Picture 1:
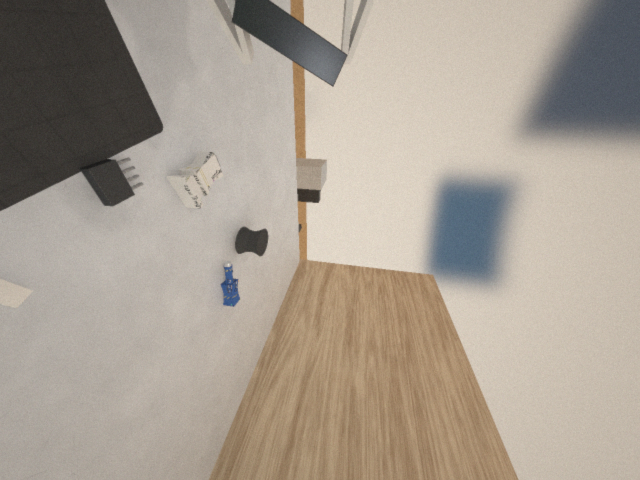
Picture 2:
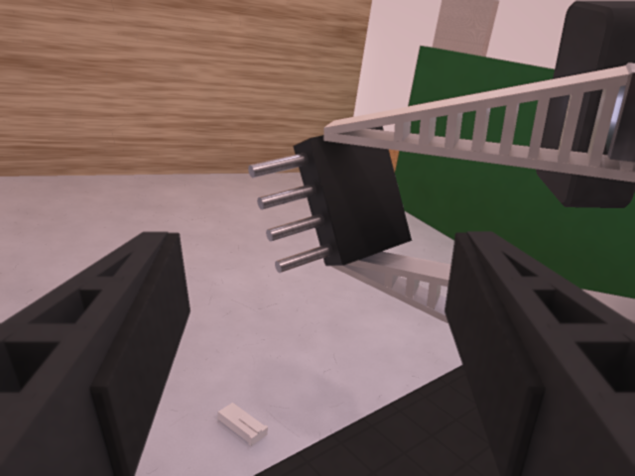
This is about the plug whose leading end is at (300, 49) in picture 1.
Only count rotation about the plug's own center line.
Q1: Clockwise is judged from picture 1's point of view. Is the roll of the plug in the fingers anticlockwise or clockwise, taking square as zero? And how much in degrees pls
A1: Clockwise, 27°

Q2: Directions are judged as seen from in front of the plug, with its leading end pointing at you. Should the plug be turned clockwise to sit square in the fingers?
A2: Yes

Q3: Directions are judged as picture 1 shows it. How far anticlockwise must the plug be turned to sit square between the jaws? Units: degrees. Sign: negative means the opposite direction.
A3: 27
